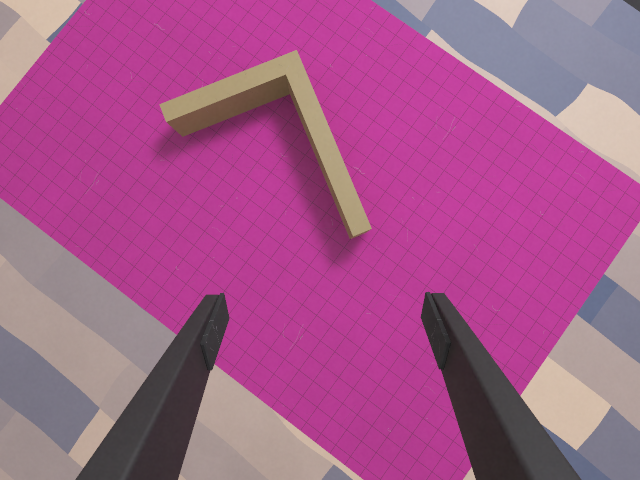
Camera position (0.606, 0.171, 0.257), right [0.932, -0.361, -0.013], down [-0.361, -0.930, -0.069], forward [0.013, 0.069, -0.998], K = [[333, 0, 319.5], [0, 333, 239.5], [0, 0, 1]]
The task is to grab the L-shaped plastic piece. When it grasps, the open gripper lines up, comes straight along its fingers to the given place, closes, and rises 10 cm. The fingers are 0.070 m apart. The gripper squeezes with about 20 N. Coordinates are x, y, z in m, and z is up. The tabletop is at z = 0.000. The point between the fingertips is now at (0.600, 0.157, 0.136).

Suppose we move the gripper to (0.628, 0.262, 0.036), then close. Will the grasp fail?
Yes.

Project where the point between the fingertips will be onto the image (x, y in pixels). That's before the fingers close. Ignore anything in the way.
(306, 125)

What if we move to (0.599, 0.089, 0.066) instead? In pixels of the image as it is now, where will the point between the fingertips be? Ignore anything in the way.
(366, 405)

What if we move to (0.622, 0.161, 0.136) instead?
(375, 273)

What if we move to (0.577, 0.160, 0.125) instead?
(266, 314)
